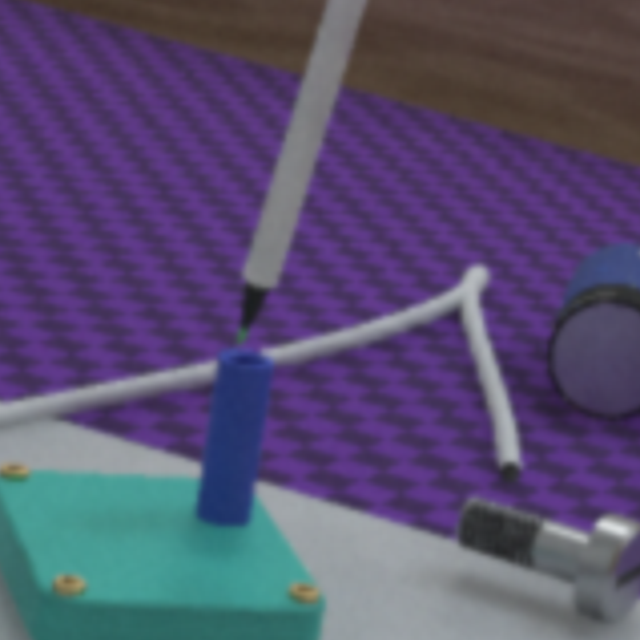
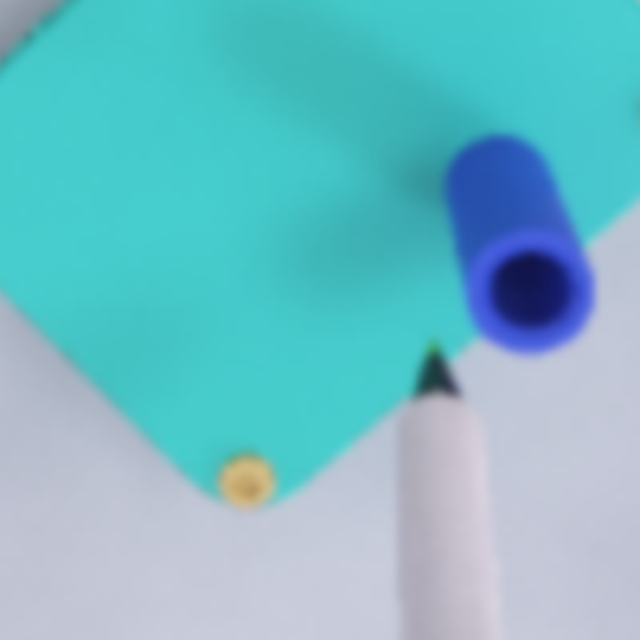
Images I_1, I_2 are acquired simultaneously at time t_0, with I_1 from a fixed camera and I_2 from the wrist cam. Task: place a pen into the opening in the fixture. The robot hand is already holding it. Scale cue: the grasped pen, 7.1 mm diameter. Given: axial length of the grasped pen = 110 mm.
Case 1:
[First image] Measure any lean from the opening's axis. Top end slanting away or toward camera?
toward
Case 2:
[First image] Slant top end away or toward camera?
away
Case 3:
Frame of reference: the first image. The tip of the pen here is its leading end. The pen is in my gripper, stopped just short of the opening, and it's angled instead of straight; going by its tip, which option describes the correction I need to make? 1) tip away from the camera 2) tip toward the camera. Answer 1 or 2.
2
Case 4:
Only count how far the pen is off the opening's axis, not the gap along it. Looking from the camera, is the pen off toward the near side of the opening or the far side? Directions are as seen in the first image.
Near side
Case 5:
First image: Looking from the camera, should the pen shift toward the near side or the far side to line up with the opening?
Far side
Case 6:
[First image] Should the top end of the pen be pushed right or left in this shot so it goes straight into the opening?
Left.
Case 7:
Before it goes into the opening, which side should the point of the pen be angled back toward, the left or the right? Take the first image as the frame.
It should be angled back toward the right.
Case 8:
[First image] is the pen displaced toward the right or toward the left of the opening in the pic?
toward the left
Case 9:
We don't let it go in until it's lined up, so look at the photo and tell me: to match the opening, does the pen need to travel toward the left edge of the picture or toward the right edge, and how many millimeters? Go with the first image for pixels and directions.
Toward the right edge, 1.8 mm
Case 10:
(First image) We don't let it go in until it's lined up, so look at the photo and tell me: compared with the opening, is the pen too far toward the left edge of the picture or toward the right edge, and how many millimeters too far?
Toward the left edge, 1.8 mm
